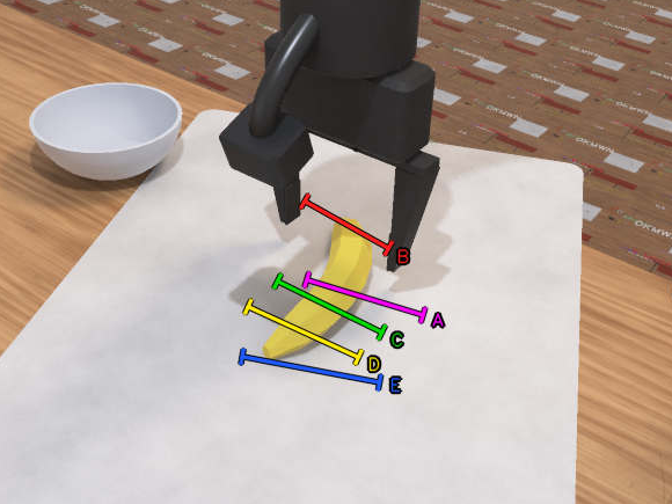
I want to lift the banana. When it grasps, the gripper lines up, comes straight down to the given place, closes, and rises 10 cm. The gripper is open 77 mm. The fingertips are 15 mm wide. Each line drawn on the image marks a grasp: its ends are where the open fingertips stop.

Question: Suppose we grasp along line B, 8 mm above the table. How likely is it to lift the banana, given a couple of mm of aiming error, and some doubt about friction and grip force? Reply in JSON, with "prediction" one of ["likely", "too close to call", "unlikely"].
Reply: {"prediction": "unlikely"}
